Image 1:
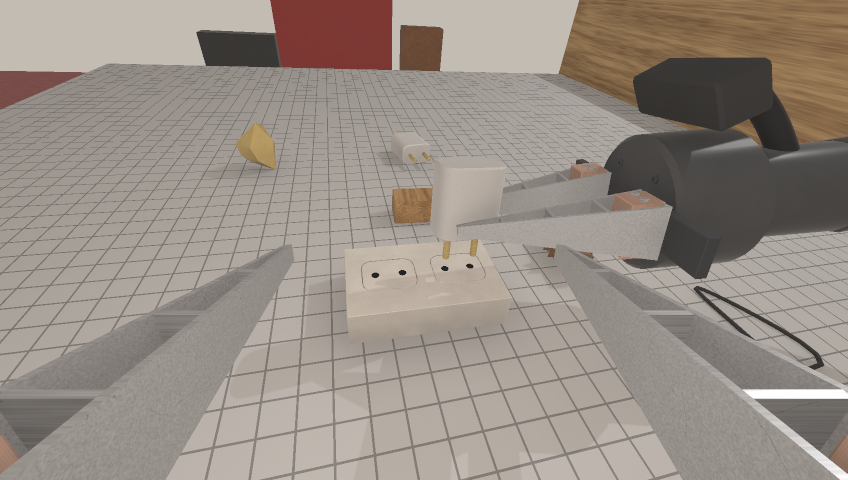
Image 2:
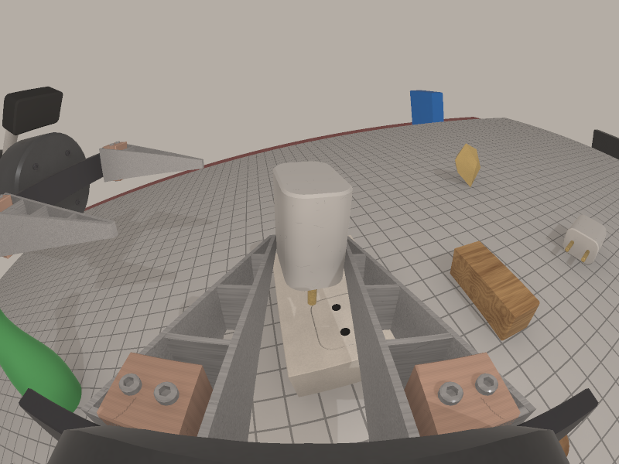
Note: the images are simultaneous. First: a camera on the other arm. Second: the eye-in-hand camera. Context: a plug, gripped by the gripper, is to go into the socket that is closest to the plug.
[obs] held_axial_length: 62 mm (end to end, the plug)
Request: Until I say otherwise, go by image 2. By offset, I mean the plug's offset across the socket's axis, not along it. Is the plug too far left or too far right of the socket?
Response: left
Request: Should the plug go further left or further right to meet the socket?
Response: right
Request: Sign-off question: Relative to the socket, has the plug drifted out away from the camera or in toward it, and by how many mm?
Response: Out away from the camera, 4.8 mm
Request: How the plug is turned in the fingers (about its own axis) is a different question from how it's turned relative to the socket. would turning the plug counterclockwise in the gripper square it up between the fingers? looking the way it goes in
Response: no
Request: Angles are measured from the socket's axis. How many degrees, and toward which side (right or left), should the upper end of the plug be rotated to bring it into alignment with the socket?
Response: 11° to the left
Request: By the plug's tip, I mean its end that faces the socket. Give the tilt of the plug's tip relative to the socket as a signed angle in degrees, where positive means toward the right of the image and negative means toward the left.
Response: -11°
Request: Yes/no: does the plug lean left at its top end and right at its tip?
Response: no
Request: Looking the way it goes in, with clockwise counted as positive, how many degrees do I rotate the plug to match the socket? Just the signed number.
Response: +4
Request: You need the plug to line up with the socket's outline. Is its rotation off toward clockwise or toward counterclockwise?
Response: It's off toward counterclockwise.
